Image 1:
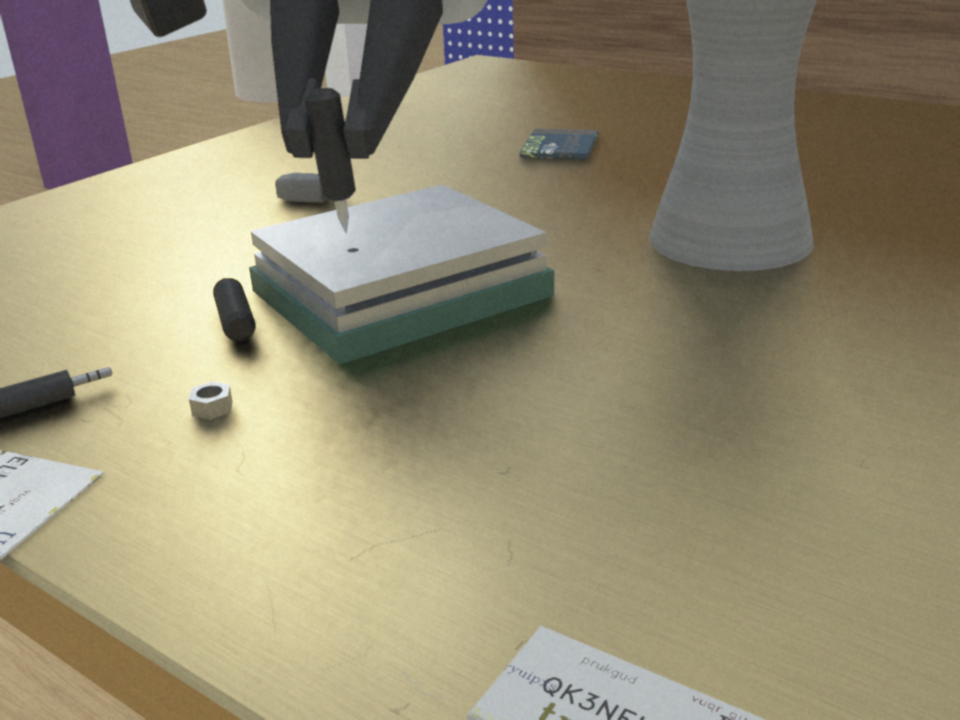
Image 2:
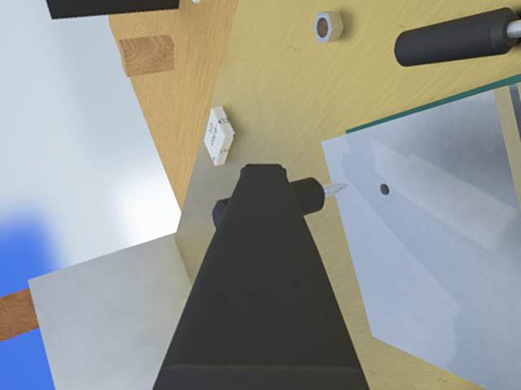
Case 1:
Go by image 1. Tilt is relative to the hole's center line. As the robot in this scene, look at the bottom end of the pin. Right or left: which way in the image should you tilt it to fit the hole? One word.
left

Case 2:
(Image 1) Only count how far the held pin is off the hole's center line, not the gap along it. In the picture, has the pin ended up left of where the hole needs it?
Yes

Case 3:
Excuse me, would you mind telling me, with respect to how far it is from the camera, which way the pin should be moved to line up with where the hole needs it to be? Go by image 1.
Farther from the camera

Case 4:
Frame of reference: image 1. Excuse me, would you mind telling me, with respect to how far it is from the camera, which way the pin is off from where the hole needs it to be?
Too near the camera

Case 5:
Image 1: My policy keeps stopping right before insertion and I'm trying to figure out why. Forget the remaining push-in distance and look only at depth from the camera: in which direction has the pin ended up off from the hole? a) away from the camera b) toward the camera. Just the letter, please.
b
